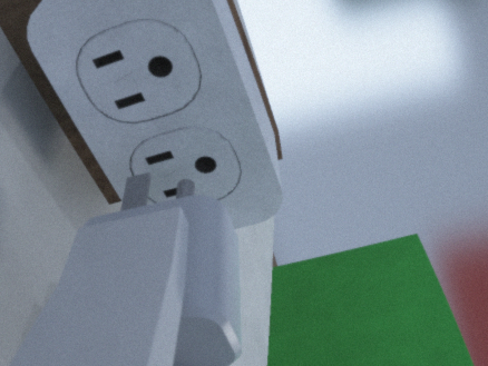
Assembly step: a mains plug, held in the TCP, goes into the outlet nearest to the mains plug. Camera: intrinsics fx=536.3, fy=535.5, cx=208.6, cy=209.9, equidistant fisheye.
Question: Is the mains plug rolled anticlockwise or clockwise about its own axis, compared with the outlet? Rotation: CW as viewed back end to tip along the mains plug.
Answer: clockwise
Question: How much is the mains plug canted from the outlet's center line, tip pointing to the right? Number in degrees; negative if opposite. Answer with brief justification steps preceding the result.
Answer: Tip at (165, 189)
10 mm back along its center line: (162, 215)
If it were straight, that would be at (162, 215)
The difference has a component of 0.0 px to the left
At about 3.92 px/mm, that's 0.0 / 3.92 = 0.0 mm
Its back end leans asin(0.0 / 10) = 0° that way
Answer: 0
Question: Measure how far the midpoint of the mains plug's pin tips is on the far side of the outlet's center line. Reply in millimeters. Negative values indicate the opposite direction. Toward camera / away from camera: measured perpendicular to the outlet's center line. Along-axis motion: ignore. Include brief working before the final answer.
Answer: Tip at (165, 189), outlet at (185, 170)
Gap along the axis ≈ 6.3 mm
Pushed straight in, it lands at (167, 174)
Its miss has a component of 5.8 px further from the camera
Scale that way ≈ 2.79 px/mm
Offset = 5.8 / 2.79 = 2.1 mm
Answer: 2.1
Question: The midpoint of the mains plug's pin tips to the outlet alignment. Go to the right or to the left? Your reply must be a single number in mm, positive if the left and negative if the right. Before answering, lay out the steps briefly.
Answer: Tip at (165, 189), outlet at (185, 170)
Gap along the axis ≈ 6.3 mm
Pushed straight in, it lands at (167, 174)
Its miss has a component of 17.7 px to the left
Scale that way ≈ 3.62 px/mm
Offset = 17.7 / 3.62 = 4.9 mm
Answer: -4.9
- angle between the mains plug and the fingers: 0°
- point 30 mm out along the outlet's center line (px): (179, 251)
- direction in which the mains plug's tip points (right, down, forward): [0.02, -0.69, 0.73]
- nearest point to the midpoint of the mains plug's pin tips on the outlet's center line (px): (184, 185)
